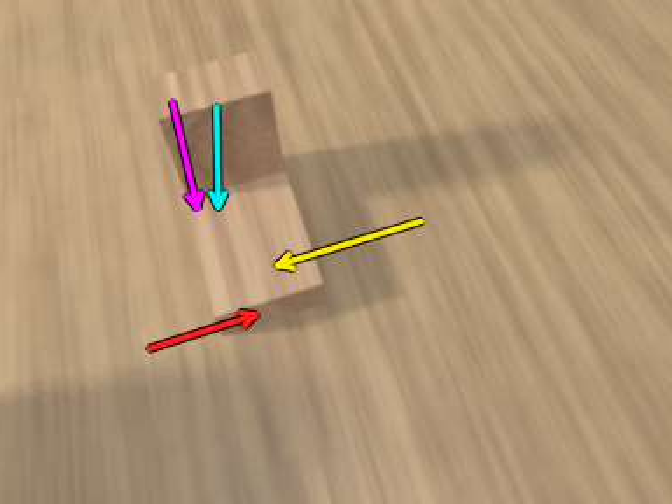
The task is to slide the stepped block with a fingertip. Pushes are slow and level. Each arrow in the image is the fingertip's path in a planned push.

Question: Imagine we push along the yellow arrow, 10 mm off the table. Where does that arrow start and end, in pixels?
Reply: From (421, 221) to (277, 265)

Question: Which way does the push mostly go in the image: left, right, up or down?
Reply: left

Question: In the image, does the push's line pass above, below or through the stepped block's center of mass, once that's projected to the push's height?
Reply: Below it

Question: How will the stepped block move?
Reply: It slides, and turns clockwise by about 20° (seen from above).
